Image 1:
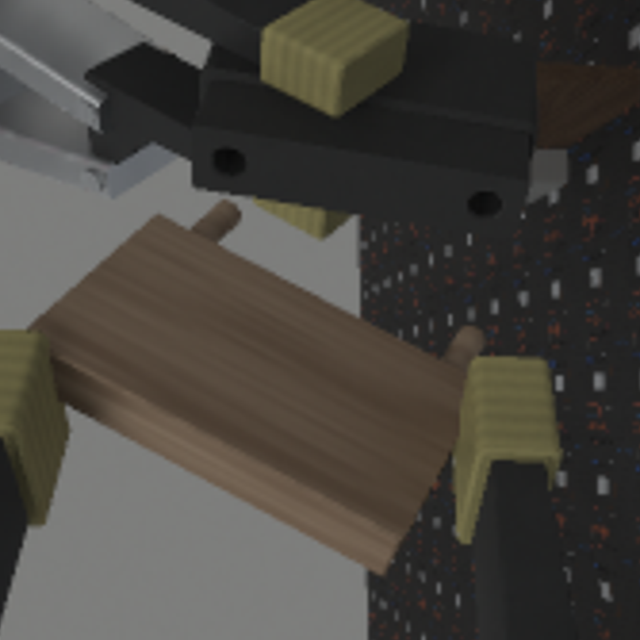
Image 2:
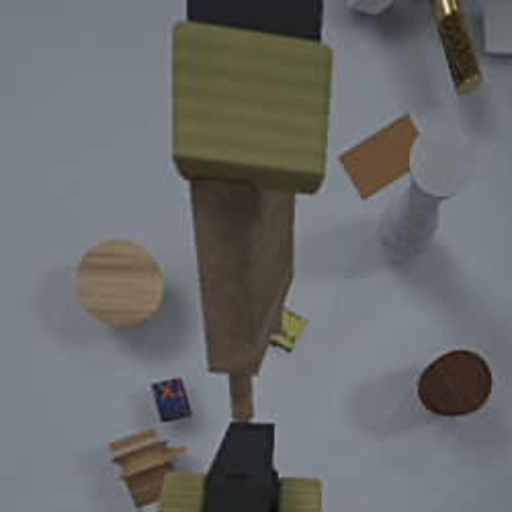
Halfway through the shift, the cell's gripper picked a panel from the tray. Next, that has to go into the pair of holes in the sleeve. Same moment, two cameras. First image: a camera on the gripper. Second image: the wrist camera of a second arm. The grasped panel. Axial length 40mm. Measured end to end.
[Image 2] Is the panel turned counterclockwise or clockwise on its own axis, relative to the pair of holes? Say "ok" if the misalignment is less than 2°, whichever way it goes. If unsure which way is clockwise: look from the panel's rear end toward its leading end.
clockwise
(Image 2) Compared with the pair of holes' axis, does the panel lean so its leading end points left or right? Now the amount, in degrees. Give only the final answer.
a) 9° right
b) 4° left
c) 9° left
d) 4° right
d
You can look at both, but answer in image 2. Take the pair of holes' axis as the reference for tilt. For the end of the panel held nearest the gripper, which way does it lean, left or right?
left
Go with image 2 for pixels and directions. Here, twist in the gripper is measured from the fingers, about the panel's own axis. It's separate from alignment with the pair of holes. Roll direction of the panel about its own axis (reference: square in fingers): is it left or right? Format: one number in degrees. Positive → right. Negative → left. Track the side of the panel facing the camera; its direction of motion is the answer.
-11
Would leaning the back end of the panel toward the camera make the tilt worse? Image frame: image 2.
Yes
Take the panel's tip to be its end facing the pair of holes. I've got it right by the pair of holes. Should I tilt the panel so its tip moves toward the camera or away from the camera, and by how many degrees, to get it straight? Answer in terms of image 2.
Tip toward the camera, 19°
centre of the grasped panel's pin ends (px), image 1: (350, 271)
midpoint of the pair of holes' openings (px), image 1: (358, 184)
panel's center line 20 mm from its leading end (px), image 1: (283, 355)
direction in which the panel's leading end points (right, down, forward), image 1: [0.38, -0.60, 0.71]
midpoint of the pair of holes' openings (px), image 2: (246, 447)
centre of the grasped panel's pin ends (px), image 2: (260, 370)
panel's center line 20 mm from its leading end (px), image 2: (256, 272)
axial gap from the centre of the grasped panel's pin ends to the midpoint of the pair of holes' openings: 16.7 mm
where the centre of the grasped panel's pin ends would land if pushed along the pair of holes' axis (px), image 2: (258, 447)
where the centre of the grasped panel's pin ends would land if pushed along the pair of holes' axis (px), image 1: (362, 199)
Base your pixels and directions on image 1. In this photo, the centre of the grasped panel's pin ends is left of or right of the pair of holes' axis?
right
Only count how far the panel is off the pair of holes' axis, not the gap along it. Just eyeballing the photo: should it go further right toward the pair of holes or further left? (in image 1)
It should go further left.
